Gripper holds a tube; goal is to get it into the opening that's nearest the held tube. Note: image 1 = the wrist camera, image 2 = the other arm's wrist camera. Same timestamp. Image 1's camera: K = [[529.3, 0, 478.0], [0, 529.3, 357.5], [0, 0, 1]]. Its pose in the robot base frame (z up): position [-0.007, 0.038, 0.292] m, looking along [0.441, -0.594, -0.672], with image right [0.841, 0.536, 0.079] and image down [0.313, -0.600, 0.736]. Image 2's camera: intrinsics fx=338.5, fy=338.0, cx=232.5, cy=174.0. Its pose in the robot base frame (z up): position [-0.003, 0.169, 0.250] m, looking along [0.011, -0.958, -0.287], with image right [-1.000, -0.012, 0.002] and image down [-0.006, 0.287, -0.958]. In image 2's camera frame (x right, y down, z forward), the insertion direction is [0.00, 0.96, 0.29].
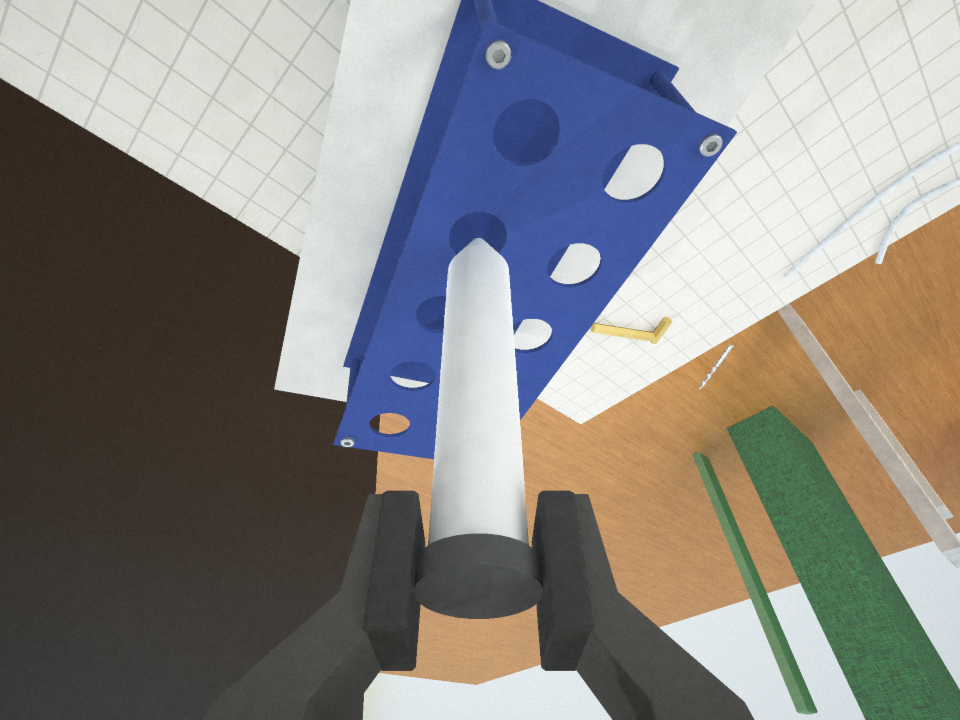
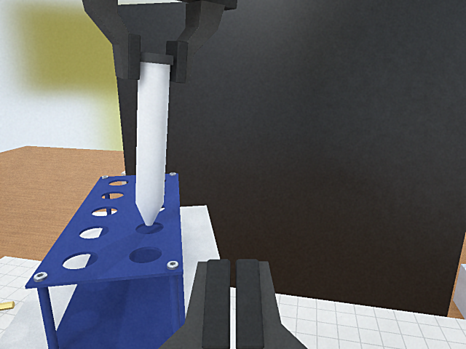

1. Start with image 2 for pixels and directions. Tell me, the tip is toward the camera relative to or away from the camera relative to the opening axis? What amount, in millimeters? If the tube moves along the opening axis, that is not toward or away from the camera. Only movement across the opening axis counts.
1.0 mm away

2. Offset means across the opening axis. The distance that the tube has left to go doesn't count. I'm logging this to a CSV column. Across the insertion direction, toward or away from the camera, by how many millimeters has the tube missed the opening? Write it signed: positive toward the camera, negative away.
-1.0

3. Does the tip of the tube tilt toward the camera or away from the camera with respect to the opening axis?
away

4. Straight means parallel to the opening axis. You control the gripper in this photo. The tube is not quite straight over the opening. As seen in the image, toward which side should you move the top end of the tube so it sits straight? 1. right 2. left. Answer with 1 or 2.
2

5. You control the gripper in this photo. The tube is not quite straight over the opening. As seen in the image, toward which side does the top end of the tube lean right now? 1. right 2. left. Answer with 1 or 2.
1

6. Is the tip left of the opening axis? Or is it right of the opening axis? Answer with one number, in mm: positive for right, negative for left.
-0.3

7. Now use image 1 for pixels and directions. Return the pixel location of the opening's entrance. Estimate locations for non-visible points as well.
[478, 237]

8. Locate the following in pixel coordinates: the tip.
[478, 244]

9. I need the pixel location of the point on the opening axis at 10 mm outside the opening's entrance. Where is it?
[480, 256]

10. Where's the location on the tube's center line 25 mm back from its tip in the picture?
[478, 291]

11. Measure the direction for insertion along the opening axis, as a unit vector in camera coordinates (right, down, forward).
[-0.08, -0.74, 0.67]

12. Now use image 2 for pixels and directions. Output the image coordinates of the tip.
[149, 224]

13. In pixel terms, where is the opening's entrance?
[149, 227]

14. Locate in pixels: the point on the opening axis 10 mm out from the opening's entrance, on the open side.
[148, 214]

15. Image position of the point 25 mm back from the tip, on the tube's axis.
[150, 190]

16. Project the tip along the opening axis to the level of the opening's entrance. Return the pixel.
[149, 227]

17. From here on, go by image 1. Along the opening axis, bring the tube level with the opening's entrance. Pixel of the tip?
[477, 240]

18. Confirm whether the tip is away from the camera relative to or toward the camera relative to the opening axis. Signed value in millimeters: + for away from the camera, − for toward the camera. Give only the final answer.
1.0

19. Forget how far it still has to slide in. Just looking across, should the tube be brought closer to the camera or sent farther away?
closer

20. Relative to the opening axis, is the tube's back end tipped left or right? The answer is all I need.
left
